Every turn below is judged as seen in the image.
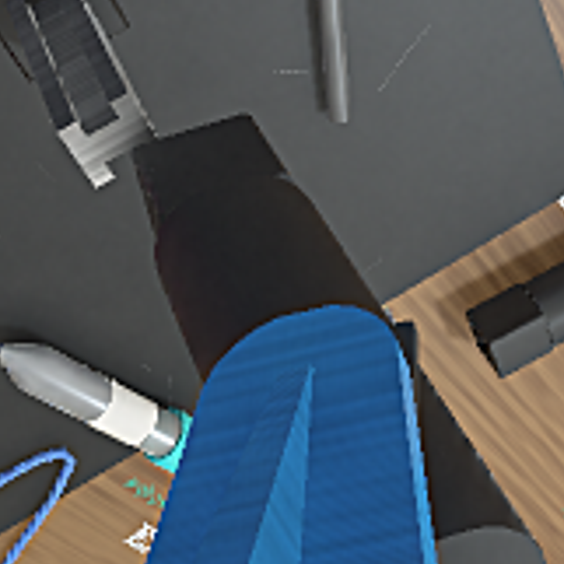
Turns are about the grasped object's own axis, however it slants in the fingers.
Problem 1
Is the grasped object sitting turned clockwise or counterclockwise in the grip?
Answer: clockwise
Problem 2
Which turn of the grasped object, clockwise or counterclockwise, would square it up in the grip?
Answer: counterclockwise
